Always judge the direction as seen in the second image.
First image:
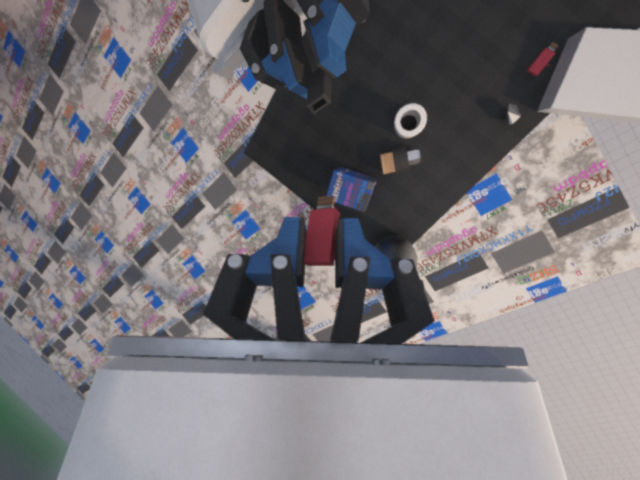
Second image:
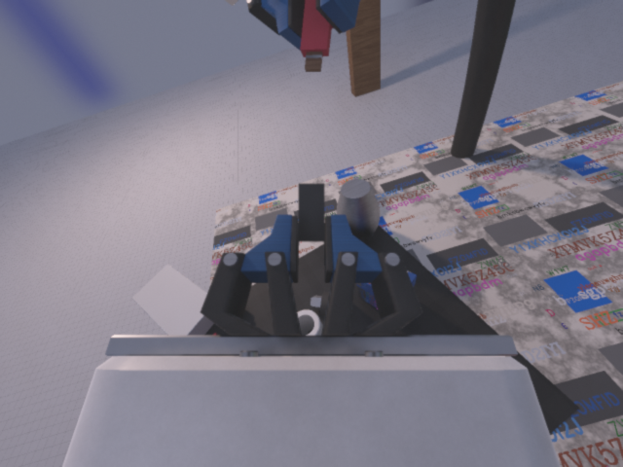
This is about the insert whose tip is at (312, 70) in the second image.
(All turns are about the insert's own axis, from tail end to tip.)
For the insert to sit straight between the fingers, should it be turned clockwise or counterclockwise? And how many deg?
25° counterclockwise

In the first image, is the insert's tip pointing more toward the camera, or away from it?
away
